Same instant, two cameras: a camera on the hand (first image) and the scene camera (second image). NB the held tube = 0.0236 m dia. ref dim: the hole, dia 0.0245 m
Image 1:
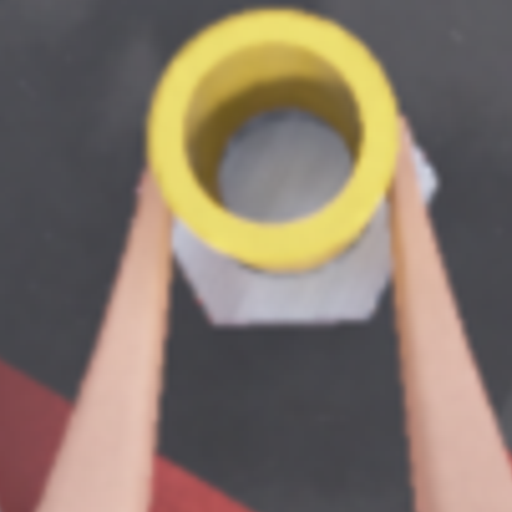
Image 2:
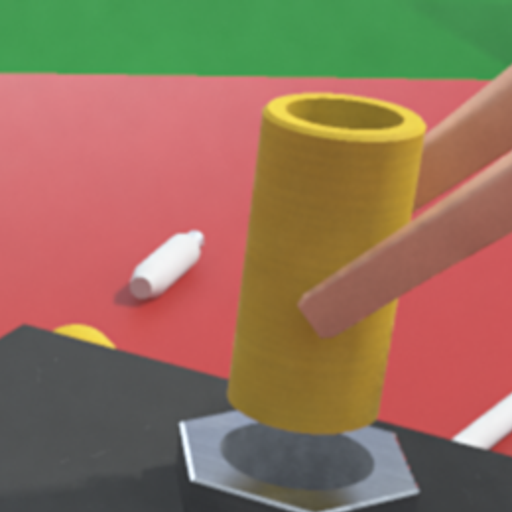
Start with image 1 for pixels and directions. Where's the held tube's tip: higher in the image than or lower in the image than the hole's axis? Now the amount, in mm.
0.2 mm higher
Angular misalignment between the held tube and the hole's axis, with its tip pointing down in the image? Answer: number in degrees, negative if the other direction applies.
0
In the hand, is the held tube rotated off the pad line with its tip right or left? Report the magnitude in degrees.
2 deg right
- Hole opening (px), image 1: [286, 184]
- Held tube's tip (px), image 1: [286, 176]
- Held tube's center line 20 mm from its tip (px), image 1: [281, 160]
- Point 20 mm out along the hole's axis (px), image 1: [281, 169]
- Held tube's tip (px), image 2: [302, 401]
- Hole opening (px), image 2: [296, 454]
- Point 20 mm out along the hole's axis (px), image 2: [313, 338]
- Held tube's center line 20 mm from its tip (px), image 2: [320, 281]
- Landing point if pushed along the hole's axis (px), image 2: [295, 453]
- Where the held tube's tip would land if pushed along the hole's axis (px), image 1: [288, 182]
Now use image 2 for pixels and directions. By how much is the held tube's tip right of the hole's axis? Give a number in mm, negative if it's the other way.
-0.2
